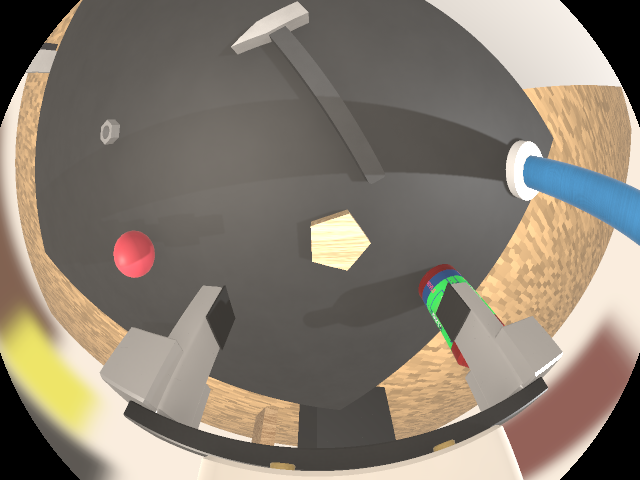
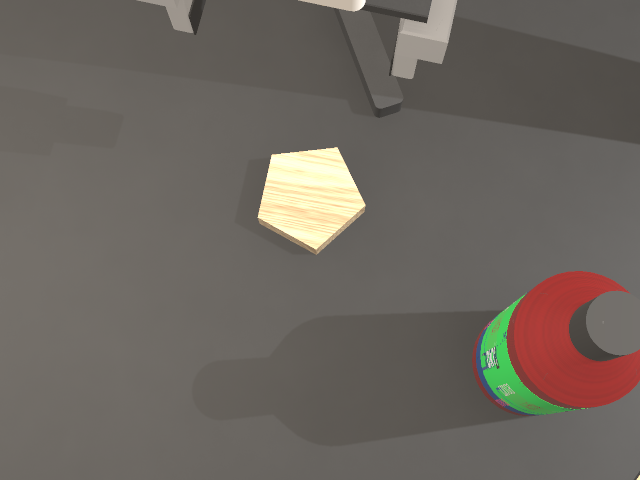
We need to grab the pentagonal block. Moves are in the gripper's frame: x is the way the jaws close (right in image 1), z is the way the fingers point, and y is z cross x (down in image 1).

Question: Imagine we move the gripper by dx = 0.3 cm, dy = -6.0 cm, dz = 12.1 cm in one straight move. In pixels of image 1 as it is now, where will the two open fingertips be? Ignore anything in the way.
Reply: [277, 154] and [387, 156]

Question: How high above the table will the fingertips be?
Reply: 3.8 cm

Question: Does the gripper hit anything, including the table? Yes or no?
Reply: No
